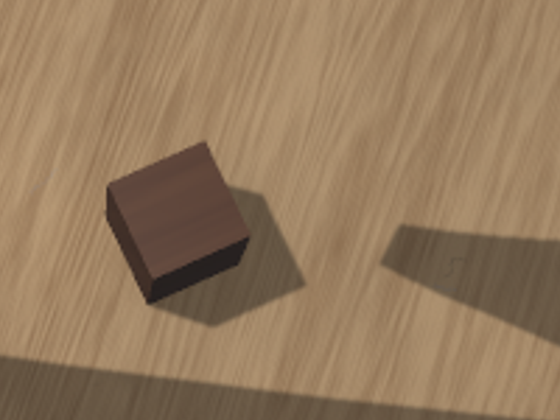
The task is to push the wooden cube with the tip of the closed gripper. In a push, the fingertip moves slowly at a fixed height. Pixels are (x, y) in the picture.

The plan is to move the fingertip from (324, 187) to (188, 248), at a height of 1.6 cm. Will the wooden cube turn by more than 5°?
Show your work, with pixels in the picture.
In the picture, it goes mostly left.
The center of mass is at (175, 225).
The push's line passes below the center of mass.
Pushing left, below the center of mass, turns it clockwise.
Answer: Yes
